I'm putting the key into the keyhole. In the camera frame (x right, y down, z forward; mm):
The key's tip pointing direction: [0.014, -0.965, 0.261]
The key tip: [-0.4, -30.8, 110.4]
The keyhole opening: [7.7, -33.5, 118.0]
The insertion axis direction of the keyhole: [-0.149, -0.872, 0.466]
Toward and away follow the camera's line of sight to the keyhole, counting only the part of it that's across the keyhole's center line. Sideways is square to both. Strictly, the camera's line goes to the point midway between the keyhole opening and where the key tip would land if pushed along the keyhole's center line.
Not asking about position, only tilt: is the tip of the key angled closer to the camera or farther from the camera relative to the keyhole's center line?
closer

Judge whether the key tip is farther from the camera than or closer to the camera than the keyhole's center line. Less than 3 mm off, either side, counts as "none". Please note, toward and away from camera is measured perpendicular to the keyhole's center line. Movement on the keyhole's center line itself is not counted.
closer

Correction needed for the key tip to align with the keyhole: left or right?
right

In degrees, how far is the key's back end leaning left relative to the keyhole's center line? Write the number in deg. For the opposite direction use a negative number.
11.4
